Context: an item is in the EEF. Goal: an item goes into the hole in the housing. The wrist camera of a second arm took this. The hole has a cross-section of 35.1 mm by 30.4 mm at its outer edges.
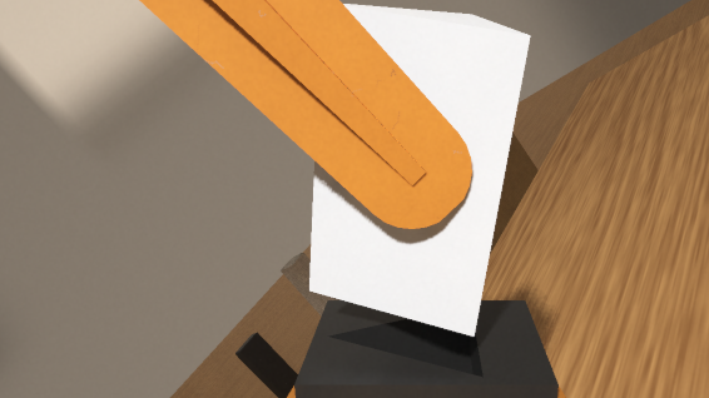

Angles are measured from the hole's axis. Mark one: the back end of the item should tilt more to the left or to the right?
left
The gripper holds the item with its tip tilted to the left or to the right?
The tip is tilted to the left.
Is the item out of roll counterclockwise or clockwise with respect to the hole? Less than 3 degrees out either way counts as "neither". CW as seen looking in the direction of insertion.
counterclockwise
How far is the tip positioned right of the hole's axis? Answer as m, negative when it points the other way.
-0.0039
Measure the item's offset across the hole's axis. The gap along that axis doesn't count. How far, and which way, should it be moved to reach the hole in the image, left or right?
3.9 mm right
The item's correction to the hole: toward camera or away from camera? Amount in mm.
Toward camera, 1.9 mm.
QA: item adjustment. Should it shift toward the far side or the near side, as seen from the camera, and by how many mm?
Near side, 1.9 mm
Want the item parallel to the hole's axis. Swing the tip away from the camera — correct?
no
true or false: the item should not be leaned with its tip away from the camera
true
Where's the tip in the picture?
(406, 293)
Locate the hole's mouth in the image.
(426, 336)
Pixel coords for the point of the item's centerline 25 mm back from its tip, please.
(421, 171)
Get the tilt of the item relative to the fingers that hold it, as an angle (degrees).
50
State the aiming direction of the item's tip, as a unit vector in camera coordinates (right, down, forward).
[-0.12, 0.87, 0.47]
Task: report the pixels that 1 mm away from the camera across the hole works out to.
2.0
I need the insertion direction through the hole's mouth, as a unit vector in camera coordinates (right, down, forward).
[0.00, 0.92, 0.38]
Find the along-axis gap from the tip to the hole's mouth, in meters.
0.0087
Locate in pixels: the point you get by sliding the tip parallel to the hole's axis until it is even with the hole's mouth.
(407, 332)
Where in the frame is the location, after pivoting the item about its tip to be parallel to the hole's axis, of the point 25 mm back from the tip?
(405, 167)
